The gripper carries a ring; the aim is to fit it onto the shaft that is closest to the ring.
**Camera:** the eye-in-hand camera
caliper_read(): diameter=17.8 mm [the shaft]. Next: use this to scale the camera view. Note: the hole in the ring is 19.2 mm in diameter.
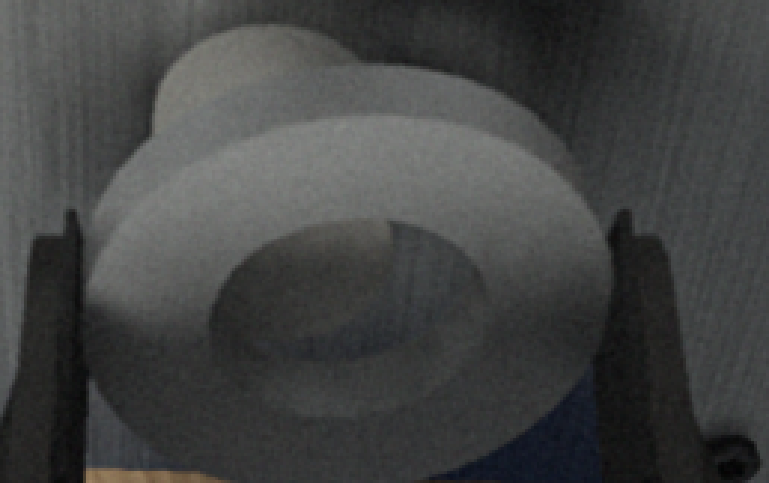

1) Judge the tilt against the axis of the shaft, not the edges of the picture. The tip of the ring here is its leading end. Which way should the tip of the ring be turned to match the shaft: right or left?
Right

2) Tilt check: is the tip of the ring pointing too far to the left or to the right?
left

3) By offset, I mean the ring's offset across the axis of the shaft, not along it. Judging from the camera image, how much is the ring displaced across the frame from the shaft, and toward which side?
5 mm toward the right
